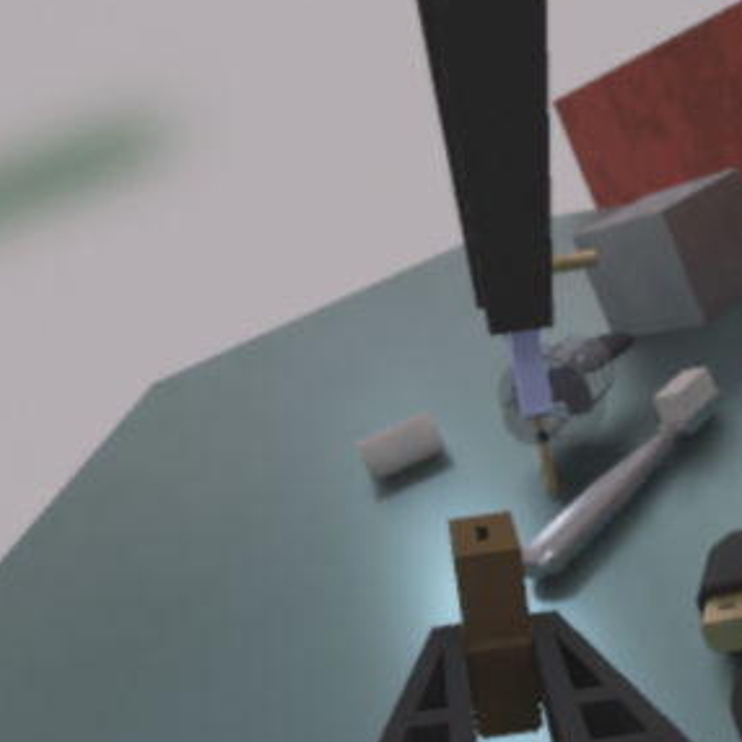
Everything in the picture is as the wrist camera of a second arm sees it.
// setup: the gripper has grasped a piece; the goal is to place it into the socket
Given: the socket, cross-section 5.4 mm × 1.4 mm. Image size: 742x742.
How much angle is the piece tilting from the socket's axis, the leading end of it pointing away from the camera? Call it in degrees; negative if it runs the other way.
-21
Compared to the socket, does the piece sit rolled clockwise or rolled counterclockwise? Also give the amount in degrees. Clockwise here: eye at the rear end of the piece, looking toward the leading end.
Unclear from this view: somewhere between 14° clockwise and 19° counterclockwise. I'd look again from closer, or from another side.
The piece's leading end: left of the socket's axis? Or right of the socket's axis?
right
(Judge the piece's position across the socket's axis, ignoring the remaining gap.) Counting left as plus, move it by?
8.9 mm
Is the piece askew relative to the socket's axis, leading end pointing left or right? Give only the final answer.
right
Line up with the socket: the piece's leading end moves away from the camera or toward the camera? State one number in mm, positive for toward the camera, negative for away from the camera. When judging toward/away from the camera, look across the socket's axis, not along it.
0.5
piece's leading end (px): (553, 495)
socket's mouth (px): (482, 533)
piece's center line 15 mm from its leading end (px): (529, 373)
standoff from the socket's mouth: 3.5 mm
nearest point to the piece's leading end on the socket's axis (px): (479, 505)
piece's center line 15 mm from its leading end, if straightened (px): (538, 374)
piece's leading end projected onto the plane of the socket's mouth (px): (556, 523)
